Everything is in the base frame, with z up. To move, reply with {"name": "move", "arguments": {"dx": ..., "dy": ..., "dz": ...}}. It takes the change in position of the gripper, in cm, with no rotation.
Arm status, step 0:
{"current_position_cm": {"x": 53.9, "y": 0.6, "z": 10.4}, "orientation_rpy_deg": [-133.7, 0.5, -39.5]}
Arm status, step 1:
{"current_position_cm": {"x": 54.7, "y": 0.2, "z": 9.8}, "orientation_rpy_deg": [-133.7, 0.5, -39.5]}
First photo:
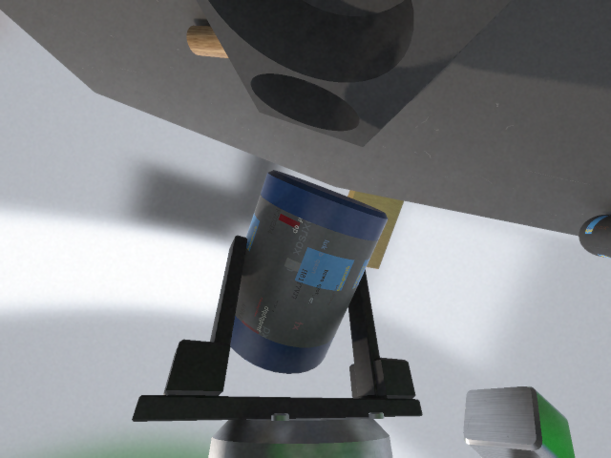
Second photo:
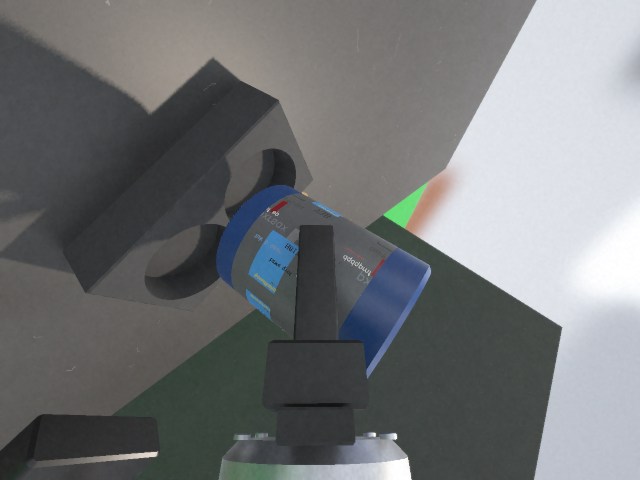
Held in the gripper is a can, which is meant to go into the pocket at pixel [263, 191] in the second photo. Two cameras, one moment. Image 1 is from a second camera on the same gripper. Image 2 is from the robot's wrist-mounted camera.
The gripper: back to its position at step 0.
{"name": "move", "arguments": {"dx": -0.8, "dy": 0.4, "dz": 0.6}}
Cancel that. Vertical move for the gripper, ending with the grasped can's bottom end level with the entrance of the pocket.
{"name": "move", "arguments": {"dx": 0.0, "dy": 0.0, "dz": -4.2}}
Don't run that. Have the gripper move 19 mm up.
{"name": "move", "arguments": {"dx": 0.0, "dy": 0.0, "dz": 1.9}}
